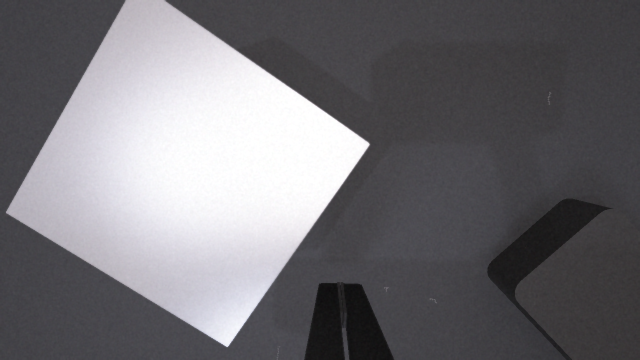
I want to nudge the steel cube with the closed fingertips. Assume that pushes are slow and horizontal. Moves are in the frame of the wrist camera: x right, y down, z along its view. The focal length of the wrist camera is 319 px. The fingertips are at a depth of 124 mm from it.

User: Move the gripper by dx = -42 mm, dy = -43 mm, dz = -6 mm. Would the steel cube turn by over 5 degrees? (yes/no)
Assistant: yes

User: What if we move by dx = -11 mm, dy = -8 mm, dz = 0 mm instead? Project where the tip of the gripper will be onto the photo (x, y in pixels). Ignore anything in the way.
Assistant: [312, 267]

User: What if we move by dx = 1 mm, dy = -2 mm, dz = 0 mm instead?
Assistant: [341, 284]

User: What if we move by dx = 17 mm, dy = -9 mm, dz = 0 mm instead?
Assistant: [384, 266]
